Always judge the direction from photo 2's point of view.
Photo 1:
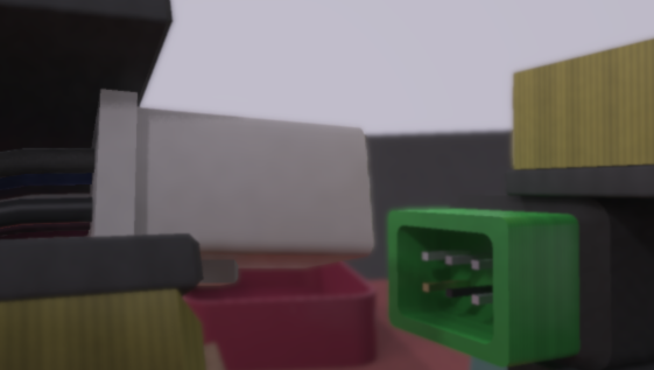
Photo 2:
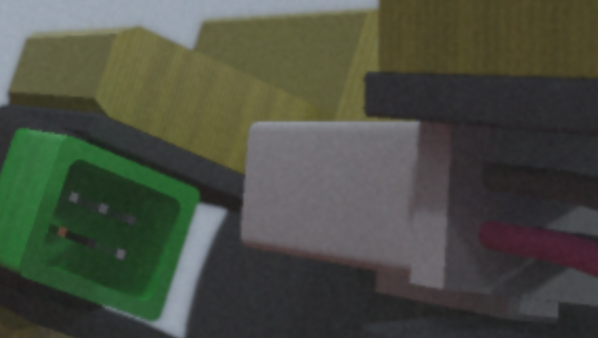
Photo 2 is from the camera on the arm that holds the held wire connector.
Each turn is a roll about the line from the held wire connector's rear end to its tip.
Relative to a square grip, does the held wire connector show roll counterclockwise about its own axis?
No

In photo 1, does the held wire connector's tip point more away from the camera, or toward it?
Away

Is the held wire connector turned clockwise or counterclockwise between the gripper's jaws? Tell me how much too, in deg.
Clockwise, 8°

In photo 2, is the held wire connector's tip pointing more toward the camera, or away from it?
Away
